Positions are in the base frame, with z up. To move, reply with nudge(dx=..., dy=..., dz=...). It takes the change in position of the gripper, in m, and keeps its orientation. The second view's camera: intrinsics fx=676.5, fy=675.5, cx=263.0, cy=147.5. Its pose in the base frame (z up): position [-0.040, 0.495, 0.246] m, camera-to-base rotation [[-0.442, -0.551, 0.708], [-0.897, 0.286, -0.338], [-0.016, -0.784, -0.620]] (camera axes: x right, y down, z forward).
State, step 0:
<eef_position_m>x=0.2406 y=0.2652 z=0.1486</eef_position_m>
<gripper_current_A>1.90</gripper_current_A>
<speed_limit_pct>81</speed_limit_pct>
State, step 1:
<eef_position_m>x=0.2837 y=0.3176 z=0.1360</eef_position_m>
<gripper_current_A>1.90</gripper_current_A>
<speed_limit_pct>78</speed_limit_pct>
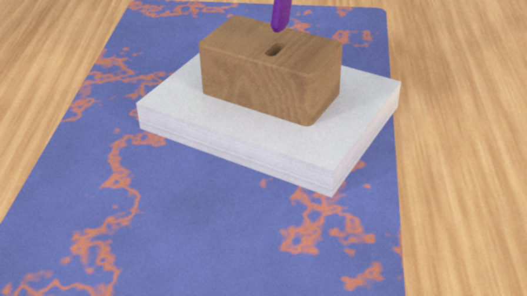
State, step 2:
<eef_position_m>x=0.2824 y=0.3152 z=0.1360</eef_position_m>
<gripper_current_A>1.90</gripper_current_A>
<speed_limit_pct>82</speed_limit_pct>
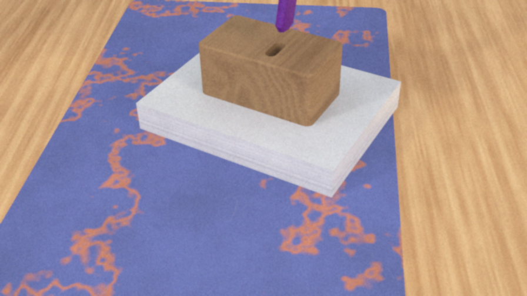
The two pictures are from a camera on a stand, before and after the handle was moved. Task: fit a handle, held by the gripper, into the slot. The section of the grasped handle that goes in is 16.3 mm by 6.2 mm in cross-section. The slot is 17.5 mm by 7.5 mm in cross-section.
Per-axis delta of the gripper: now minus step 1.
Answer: x=-0.0013 y=-0.0024 z=0.0000
